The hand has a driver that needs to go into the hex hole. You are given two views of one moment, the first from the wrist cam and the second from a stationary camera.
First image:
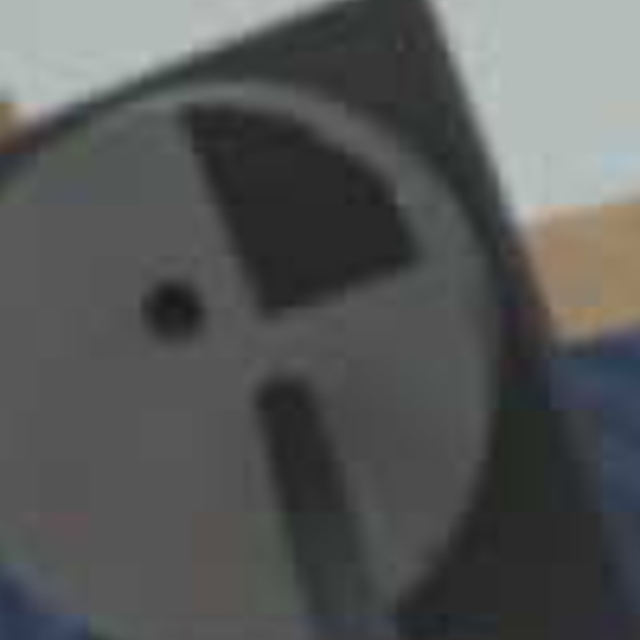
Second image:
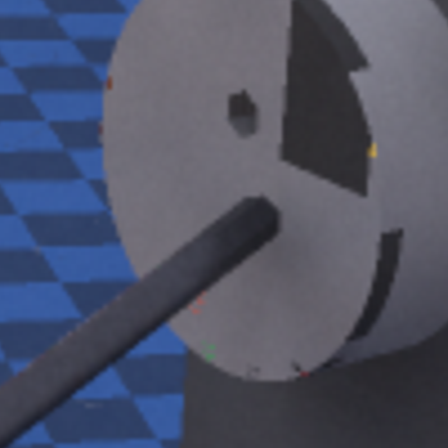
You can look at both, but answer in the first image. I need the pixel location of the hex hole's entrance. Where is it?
(174, 313)

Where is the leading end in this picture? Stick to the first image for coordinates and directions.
(282, 399)

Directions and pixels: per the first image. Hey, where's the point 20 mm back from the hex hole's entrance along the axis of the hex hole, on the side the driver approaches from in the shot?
(123, 372)

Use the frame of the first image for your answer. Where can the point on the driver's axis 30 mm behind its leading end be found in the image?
(336, 579)

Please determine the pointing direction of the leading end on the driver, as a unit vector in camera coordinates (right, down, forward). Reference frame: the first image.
[-0.30, -0.48, 0.82]

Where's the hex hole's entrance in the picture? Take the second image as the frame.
(242, 114)

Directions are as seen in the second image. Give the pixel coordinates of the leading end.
(265, 213)

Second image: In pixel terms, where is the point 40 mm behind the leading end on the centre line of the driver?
(40, 388)

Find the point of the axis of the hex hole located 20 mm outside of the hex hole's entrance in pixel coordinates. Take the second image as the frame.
(109, 143)

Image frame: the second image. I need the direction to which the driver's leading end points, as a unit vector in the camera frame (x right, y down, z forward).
[0.64, -0.46, 0.61]

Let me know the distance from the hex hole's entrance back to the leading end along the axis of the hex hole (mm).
1 mm

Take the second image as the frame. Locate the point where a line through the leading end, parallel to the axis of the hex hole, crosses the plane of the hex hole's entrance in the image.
(271, 211)

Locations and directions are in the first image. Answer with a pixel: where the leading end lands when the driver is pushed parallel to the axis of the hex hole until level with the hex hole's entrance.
(284, 396)

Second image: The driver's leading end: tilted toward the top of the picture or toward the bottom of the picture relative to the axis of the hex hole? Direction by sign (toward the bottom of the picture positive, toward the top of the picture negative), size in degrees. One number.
-19

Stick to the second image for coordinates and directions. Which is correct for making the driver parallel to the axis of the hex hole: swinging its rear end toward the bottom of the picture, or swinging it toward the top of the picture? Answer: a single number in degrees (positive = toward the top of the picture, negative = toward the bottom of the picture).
+19

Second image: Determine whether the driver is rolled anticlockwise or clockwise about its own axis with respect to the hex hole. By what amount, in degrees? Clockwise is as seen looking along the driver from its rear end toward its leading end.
Clockwise, 12 degrees

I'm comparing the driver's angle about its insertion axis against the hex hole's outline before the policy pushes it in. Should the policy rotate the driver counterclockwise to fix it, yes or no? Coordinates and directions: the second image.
Yes.

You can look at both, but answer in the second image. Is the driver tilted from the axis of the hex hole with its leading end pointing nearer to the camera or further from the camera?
Further

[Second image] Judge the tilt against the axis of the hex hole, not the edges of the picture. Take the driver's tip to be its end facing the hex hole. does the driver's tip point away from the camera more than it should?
yes

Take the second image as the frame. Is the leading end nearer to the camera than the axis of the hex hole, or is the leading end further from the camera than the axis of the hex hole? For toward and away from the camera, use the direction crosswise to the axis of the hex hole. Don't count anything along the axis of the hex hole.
Nearer

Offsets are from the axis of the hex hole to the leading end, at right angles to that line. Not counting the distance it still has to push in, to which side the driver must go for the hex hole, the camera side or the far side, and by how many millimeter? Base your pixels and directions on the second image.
To the far side, 1 mm.

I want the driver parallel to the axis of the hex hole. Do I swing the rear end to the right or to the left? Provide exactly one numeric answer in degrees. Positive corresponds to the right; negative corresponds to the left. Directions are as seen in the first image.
-15

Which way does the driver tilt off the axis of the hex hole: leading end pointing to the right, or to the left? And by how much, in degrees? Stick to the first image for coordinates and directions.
Left, 15 degrees
